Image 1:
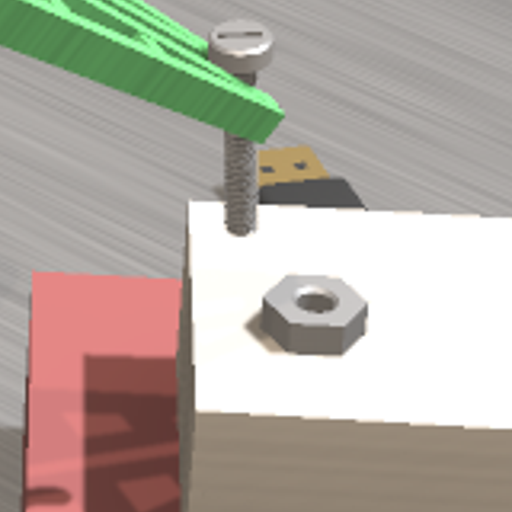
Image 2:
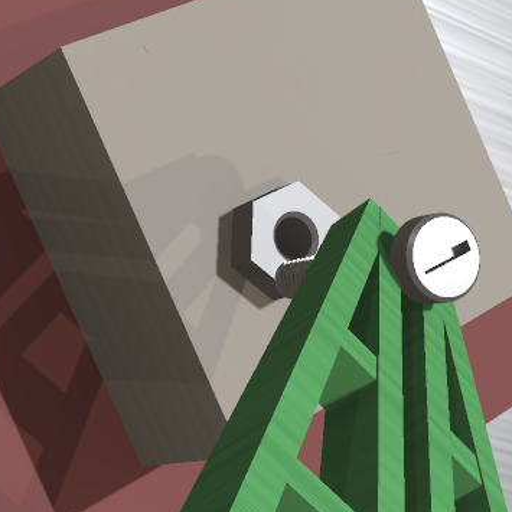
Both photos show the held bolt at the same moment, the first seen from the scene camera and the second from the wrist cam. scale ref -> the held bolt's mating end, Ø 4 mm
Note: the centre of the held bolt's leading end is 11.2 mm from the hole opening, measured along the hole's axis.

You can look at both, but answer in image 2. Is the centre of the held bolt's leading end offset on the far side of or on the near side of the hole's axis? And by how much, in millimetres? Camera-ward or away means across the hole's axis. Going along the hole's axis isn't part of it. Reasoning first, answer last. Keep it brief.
Image 2: tip at (291, 279), hole at (296, 237)
Image 1: tip at (241, 228), hole at (315, 299)
Let g be the gap along the axis, d the offset away from image 2's camera, and s the offset downward in image 2
s ≈ 4.1 mm
In image 2 it looks -1.7 mm out along the axis: 0.55 g + 0.84 d - 0.02 s = -1.7
In image 1 it looks 7.5 mm out along the axis: 0.84 g - 0.03 d - 0.54 s = 7.5
Solving: g = 11.2 mm, d = -9.3 mm
So: Near side, 9.3 mm
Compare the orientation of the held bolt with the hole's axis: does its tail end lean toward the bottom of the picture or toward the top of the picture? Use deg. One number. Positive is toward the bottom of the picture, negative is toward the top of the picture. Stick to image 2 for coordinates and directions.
3
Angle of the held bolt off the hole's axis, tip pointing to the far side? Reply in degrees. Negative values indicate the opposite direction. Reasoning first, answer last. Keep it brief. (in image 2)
Tip at (291, 279)
20 mm back along its center line: (400, 263)
If it were straight, that would be at (408, 247)
The difference has a component of 12.2 px to the near side
At about 9.03 px/mm, that's 12.2 / 9.03 = 1.4 mm
Its tail end leans asin(1.4 / 20) = 4° that way, so its tip points to the far side
So: 4
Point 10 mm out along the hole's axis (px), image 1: (322, 229)
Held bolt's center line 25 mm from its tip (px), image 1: (240, 51)
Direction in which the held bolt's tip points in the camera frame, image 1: [0.08, 0.86, 0.50]
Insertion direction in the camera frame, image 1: [0.00, 0.88, 0.47]
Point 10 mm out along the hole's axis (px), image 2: (346, 221)
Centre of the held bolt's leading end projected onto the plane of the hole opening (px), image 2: (235, 294)
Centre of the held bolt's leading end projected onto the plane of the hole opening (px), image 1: (234, 306)
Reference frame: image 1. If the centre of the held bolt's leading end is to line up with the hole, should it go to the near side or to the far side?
Far side
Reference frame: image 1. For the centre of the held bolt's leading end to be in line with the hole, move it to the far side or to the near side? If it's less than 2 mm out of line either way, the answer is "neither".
Far side
